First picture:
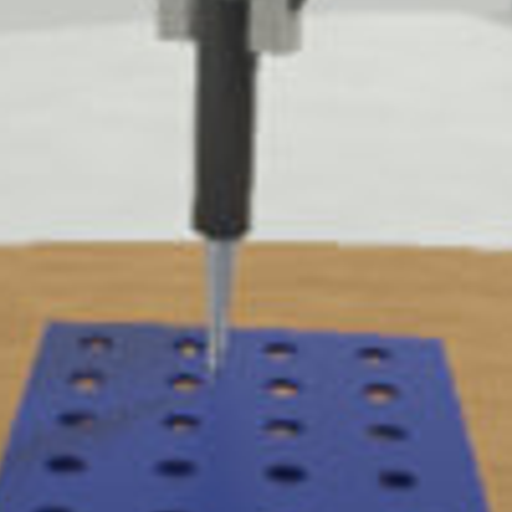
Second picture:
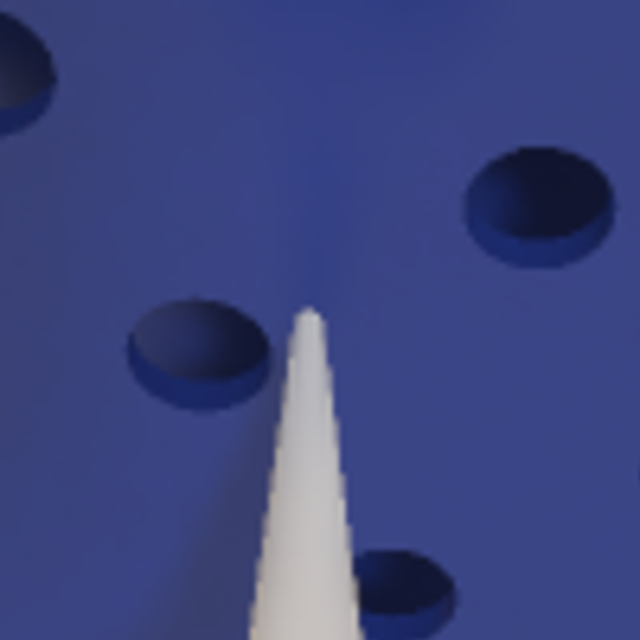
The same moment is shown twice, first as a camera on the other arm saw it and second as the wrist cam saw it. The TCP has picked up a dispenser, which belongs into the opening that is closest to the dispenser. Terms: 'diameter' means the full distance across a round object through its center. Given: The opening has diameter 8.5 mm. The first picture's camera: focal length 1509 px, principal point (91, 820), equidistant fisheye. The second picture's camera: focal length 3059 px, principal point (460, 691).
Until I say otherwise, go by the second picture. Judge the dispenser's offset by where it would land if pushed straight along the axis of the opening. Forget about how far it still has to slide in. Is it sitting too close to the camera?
Yes
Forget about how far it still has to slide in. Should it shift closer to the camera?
No
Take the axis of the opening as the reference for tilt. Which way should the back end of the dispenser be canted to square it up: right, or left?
It should be canted left.
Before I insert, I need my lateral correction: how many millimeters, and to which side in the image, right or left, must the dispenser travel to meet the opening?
6 mm, left
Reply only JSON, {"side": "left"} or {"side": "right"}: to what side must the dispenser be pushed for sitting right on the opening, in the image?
{"side": "left"}
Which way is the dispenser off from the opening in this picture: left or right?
right
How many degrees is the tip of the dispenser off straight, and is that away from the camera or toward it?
2°, toward the camera
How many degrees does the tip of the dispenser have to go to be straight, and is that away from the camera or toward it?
2°, away from the camera
